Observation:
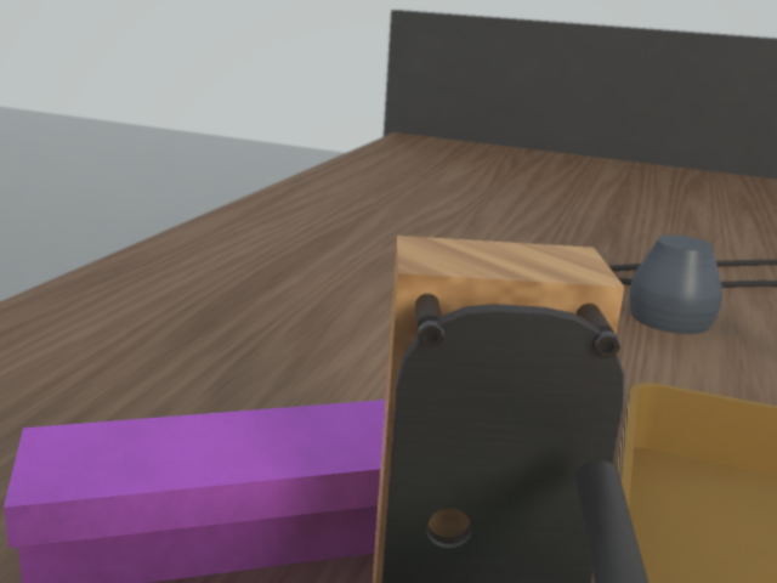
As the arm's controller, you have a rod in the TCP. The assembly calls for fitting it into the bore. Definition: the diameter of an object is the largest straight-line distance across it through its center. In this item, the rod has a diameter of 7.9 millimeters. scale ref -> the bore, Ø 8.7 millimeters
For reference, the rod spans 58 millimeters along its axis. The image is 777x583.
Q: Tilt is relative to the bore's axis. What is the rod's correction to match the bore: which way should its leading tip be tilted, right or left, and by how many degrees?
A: Left, 6 degrees
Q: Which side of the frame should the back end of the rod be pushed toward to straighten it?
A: Right
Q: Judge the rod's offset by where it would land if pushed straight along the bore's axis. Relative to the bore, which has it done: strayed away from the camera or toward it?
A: toward
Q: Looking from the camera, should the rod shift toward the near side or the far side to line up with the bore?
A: Far side
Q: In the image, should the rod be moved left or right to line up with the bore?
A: Left
